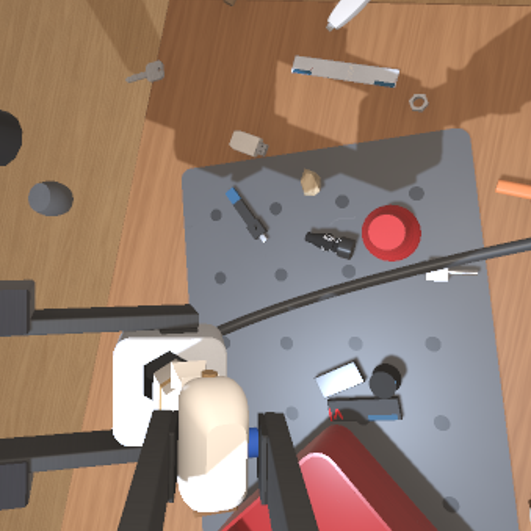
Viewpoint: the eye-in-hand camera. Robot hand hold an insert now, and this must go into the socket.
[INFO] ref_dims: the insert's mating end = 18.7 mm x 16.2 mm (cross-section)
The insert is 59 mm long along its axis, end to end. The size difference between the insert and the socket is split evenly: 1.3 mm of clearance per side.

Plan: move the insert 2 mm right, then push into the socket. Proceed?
Not yet. That move goes the wrong way. Tilt the insert's tail end 13° left, pivoting on its tip. Shift the insert 2 mm left. Then slide it straight in.
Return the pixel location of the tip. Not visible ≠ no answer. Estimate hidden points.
(174, 383)
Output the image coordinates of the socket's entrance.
(168, 380)
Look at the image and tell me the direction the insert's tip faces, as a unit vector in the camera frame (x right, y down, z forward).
[-0.28, -0.02, 0.96]
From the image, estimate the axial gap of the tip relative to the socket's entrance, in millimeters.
3
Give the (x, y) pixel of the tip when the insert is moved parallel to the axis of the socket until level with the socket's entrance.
(174, 381)
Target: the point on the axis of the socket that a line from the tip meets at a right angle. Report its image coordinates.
(168, 382)
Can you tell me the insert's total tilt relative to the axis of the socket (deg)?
13
